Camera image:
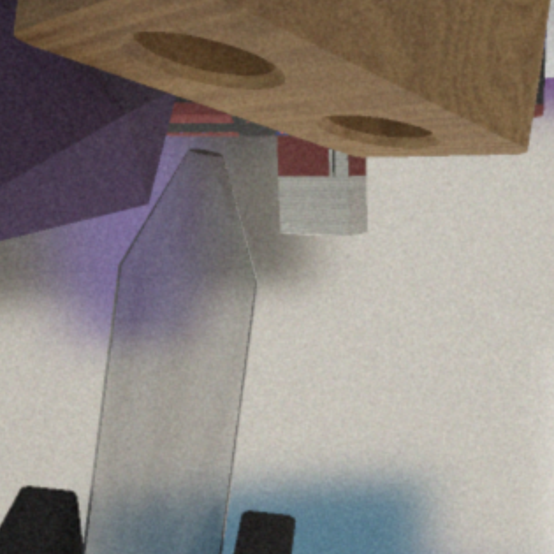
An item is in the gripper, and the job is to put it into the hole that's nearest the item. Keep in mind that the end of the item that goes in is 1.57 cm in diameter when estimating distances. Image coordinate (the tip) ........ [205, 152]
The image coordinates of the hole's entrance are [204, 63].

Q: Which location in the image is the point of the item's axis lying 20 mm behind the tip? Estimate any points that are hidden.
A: [183, 324]
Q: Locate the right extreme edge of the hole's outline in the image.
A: [273, 78]
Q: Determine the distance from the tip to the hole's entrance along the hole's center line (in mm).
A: 10.5 mm
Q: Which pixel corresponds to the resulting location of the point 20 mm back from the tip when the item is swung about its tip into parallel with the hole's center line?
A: [182, 324]
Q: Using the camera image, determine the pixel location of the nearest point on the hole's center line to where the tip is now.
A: [192, 153]
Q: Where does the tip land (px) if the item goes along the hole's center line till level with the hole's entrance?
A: [218, 61]
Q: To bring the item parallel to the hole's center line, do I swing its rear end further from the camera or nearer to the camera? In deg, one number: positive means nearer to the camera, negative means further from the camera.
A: 0
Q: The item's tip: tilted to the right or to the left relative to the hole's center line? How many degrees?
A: 0°
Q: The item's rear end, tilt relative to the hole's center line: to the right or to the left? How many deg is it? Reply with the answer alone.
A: 0°
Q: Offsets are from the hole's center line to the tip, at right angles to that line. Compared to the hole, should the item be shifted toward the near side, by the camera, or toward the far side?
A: Toward the far side, 2.2 mm.
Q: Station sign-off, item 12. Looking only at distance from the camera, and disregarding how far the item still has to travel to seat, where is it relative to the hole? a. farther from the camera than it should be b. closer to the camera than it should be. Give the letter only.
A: b
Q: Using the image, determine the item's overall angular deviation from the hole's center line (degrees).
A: 0°
